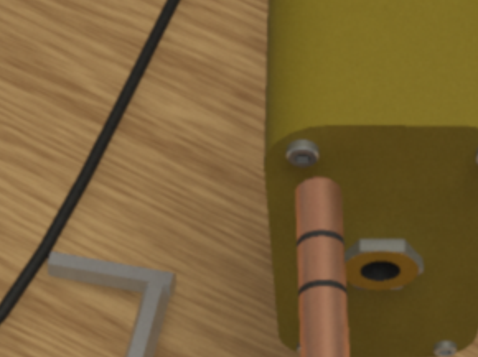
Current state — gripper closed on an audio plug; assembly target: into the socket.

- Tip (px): (318, 186)
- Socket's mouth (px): (380, 270)
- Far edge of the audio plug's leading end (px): (318, 195)
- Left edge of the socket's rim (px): (359, 271)
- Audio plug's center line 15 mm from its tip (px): (322, 281)
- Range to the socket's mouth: 17.6 cm
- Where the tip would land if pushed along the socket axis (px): (318, 177)
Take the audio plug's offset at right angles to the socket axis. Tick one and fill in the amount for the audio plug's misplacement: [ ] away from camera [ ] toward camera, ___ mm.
Toward camera, 26 mm
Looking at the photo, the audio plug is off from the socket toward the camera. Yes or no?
Yes
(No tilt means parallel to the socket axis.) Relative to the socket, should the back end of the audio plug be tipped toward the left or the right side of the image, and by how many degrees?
Toward the left side, 2 degrees
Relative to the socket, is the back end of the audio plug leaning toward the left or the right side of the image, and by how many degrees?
Toward the right side, 2 degrees
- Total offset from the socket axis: 27 mm
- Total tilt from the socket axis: 2 degrees
